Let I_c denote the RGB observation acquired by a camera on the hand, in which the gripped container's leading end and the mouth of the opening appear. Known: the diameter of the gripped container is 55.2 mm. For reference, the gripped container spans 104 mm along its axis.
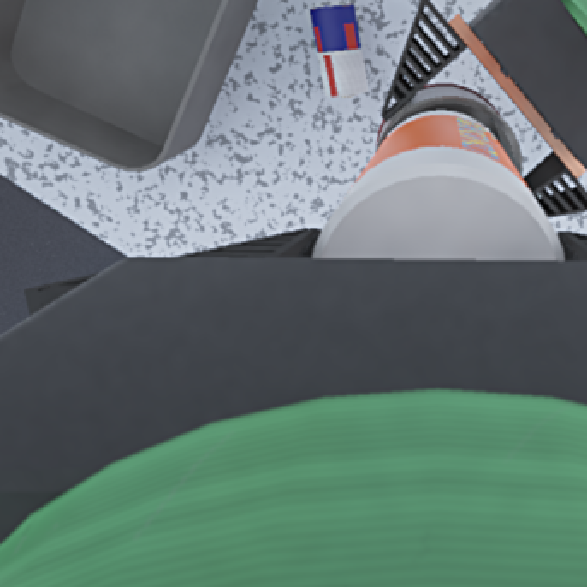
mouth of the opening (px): (449, 172)
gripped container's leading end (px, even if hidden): (441, 177)
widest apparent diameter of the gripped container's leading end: 123 px
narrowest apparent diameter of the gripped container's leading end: 119 px
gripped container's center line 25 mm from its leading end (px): (441, 193)
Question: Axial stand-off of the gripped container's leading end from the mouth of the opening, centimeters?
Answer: Hard to tell from this far: probably 0.1 to 2.4 cm. A closer look would help.
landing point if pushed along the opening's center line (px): (439, 169)
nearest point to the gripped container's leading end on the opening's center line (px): (451, 179)
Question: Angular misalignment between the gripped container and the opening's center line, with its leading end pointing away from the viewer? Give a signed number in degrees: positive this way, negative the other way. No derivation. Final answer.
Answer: 3
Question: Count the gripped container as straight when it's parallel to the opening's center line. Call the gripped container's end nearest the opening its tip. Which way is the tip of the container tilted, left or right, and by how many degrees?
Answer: Right, 3 degrees
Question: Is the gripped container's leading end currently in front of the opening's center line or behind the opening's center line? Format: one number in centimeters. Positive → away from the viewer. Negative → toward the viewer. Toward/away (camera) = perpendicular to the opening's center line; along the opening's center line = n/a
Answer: -0.2
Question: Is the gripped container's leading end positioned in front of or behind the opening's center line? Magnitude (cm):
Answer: 0.2 cm in front
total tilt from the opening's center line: 4°
